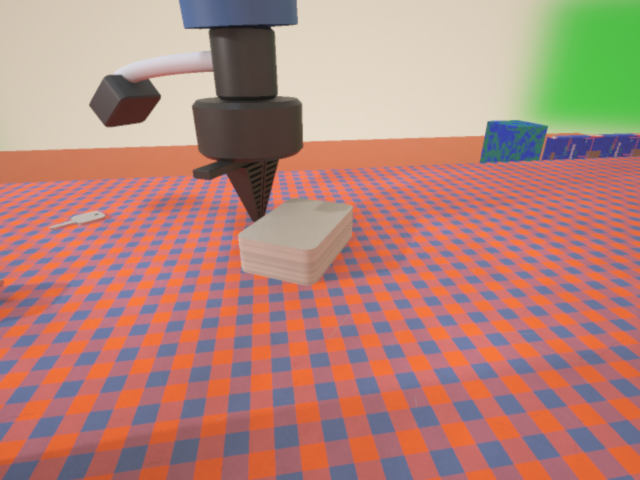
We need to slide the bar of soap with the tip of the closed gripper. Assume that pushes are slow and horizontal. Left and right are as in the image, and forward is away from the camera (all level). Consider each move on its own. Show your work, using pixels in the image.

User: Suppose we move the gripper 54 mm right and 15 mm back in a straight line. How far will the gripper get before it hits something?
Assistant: Path of the gripper's tip: [258, 220] to [321, 227]
Height above the table: 7 mm to 7 mm
After 19 mm, a finger hits the bar of soap at [281, 204].
Answer: About 19 mm

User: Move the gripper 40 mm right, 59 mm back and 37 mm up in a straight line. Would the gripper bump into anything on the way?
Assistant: Path of the gripper's tip: [258, 220] to [300, 201]
Height above the table: 7 mm to 45 mm
After 28 mm, a finger hits the bar of soap at [270, 211].
Answer: Yes.
